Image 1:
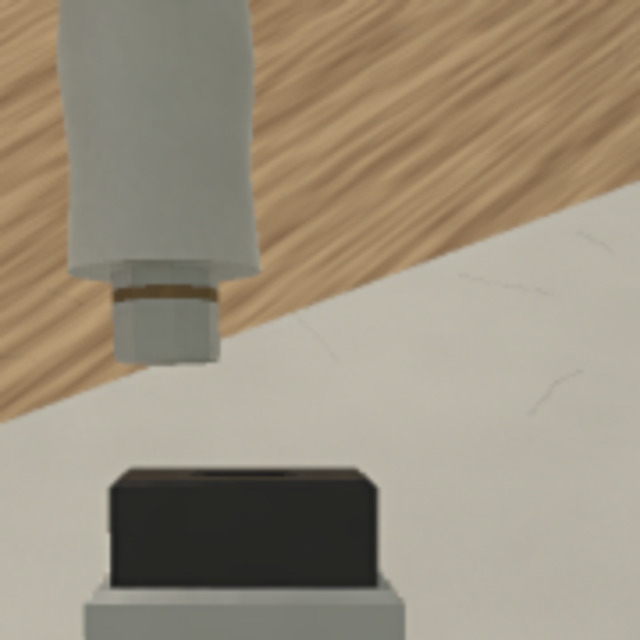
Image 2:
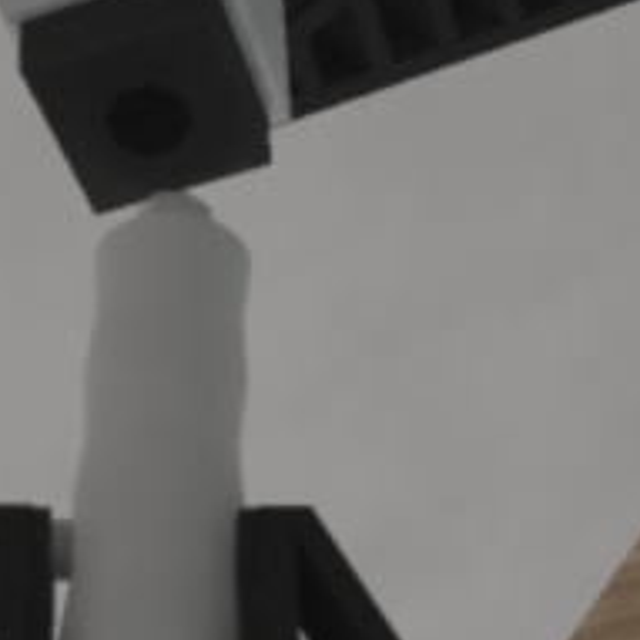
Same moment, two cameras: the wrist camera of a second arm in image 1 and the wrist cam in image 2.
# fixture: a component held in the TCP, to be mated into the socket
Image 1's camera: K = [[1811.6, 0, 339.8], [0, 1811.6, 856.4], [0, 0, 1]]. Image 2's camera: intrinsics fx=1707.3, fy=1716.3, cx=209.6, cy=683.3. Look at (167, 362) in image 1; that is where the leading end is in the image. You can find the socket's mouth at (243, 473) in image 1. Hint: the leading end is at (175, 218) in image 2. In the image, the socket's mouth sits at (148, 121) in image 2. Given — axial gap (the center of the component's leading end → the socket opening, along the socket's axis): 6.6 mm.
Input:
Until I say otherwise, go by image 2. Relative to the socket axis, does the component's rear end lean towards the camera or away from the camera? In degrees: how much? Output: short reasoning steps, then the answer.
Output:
If it were straight, the component would be seen about 42° from end-on
It's seen about 44° from end-on
Its rear end leans 44 - 42 = 2° away from the camera, so its leading end points towards the camera
Final answer: 2 degrees away
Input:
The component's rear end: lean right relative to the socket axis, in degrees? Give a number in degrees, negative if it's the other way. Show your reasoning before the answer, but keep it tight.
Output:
Leading end at (175, 218)
30 mm back along its center line: (156, 528)
If it were straight, that would be at (180, 517)
The difference has a component of 23.5 px left
At about 14.26 px/mm, that's 23.5 / 14.26 = 1.6 mm
Its rear end leans asin(1.6 / 30) = 3° that way, so its leading end points right
Final answer: -3
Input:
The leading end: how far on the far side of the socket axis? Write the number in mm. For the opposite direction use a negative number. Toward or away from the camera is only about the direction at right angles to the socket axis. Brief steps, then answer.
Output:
Image 2: leading end at (175, 218), socket at (148, 121)
Image 1: leading end at (167, 362), socket at (243, 473)
Let g be the gap along the axis, d the offset away from image 2's camera, and s the offset to the right in image 2
s ≈ 2.1 mm
In image 2 it looks 7.3 mm out along the axis: 0.63 g + 0.78 d - 0.01 s = 7.3
In image 1 it looks 6.6 mm out along the axis: 1.0 g + 0.02 d - 0.05 s = 6.6
Solving: g = 6.6 mm, d = 4.0 mm
Final answer: 4.0
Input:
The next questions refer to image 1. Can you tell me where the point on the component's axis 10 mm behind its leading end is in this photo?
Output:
(161, 188)
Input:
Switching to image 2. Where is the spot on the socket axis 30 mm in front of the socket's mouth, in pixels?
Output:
(149, 406)
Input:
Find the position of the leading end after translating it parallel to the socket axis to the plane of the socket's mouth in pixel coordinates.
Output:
(174, 162)
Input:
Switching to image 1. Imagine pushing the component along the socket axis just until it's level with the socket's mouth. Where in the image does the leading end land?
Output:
(170, 473)
